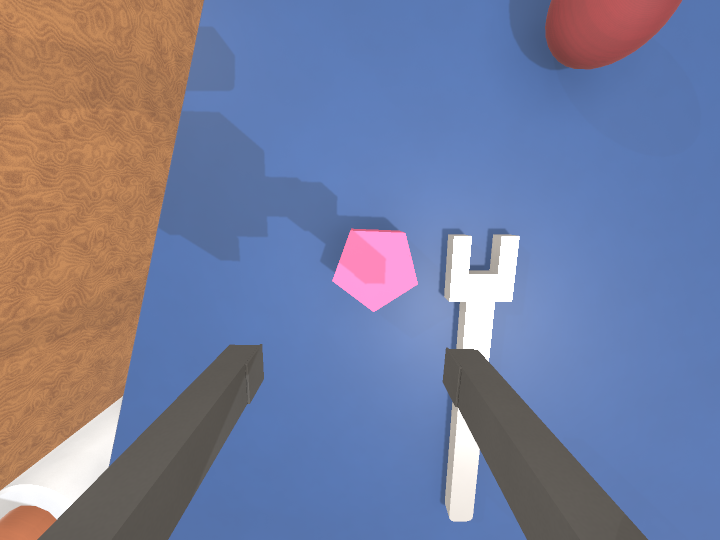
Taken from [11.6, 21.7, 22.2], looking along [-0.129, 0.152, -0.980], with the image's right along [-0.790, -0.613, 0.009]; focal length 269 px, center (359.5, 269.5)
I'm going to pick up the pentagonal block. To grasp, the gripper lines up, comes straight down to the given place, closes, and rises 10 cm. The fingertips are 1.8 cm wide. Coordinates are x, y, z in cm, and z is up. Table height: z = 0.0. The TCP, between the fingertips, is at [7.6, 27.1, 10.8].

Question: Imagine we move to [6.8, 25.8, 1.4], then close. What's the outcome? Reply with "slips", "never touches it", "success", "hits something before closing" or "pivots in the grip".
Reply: slips

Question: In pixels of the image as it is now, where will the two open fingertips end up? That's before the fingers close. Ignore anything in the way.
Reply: [321, 292] and [425, 295]

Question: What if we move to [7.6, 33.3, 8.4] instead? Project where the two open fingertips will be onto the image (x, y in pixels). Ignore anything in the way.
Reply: [219, 415] and [362, 417]

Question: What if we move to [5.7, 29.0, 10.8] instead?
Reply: [275, 410] and [448, 413]
